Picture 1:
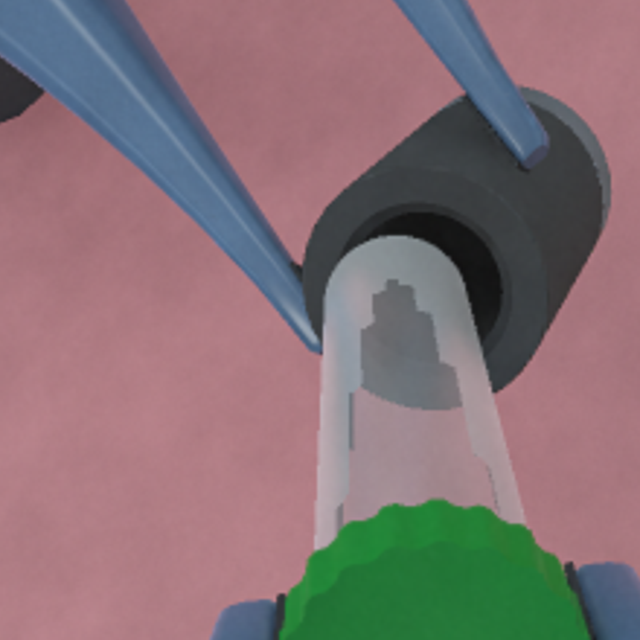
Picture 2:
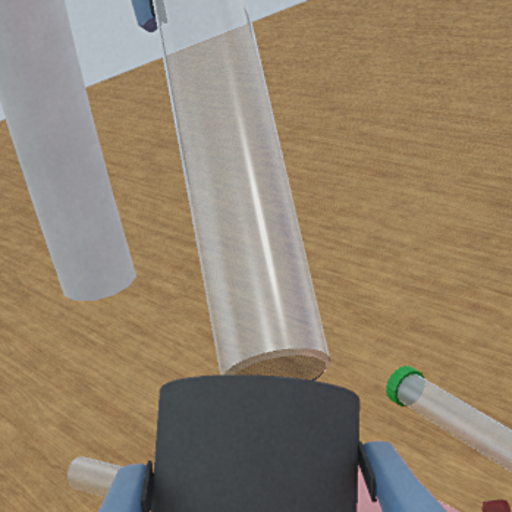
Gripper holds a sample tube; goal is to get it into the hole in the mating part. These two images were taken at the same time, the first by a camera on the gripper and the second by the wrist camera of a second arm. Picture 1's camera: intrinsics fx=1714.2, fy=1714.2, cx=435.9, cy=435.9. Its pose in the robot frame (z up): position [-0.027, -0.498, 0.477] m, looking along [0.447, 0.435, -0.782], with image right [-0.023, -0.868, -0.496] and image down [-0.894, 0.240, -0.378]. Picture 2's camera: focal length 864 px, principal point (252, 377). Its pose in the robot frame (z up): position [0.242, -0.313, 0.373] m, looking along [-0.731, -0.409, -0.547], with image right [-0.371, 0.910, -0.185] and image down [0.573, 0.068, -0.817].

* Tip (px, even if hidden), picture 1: (395, 304)
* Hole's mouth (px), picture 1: (423, 291)
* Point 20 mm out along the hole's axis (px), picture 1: (390, 330)
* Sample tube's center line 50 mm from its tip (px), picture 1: (406, 405)
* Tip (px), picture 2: (277, 376)
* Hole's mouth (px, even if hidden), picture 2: (259, 394)
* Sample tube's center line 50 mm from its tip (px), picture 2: (234, 171)
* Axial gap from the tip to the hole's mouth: 4 mm
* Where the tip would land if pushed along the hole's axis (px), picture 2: (276, 393)
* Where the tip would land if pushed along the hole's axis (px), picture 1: (401, 297)

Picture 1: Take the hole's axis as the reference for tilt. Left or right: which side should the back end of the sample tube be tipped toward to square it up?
Left

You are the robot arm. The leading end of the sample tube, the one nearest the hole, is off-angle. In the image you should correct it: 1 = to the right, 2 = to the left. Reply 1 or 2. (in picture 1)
1

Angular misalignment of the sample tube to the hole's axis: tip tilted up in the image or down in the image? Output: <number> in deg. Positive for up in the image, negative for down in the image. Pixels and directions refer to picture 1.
-2.3

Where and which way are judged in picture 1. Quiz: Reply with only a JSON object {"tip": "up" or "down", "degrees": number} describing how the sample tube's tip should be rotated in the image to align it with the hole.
{"tip": "up", "degrees": 2.3}

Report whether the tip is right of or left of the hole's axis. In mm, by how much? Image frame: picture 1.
Left, 4 mm

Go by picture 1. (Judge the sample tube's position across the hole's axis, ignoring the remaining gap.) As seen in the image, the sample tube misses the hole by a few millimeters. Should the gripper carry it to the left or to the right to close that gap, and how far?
To the right, 4 mm

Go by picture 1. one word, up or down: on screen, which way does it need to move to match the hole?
up

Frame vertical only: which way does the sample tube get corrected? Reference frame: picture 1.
Toward the top

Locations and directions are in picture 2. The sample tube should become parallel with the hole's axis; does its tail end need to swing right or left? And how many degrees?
Right, 13.1°

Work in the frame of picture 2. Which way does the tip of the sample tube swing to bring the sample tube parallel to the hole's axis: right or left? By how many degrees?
Left, 13.1°
